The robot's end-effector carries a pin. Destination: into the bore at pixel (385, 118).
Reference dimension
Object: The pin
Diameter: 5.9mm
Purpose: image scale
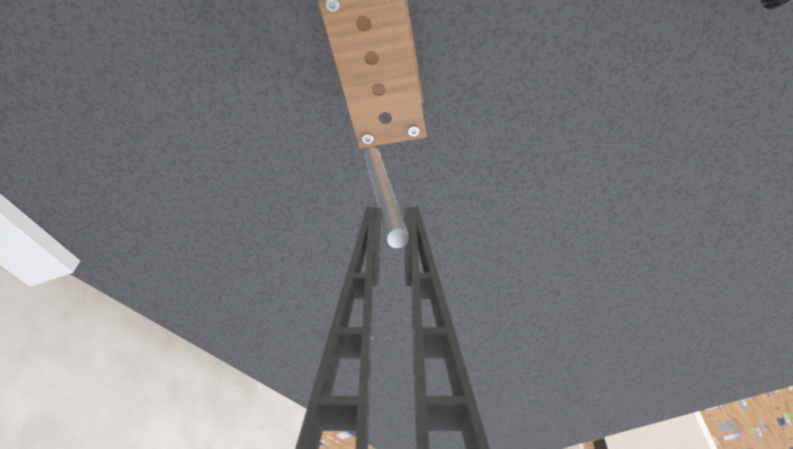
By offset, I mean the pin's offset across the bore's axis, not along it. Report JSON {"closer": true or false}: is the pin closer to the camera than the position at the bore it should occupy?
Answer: {"closer": true}
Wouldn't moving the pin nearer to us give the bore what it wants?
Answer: No
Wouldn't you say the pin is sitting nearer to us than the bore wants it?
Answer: Yes
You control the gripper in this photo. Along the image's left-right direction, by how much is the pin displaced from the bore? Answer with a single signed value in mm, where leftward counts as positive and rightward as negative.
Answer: +5.0 mm
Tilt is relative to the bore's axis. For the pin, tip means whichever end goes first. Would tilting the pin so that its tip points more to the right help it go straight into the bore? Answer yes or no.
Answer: yes
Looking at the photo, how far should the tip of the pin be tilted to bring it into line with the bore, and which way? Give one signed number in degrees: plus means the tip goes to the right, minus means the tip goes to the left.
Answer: 7°
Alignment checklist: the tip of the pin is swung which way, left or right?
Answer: left
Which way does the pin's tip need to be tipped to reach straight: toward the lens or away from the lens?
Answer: Toward the lens, by 15°.
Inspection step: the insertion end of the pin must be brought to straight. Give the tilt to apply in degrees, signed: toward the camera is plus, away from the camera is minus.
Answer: 15°
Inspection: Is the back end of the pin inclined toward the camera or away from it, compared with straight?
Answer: The back end is inclined 15° toward the camera.
